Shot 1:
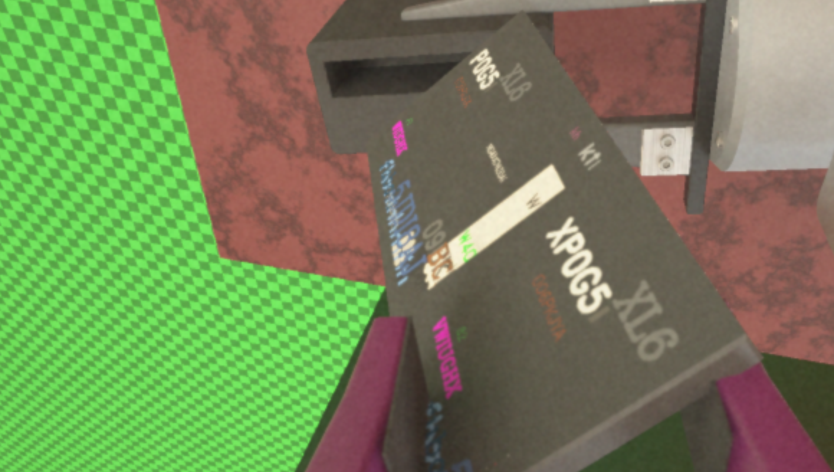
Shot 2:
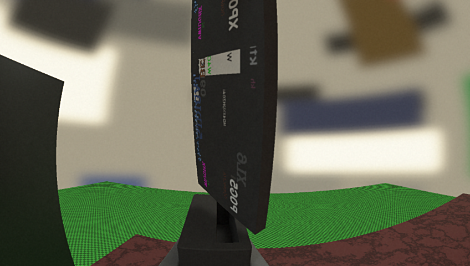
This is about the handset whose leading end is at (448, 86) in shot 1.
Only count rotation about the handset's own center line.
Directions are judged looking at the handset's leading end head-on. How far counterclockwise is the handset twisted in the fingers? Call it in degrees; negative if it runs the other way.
-31
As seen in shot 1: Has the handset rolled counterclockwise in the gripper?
yes
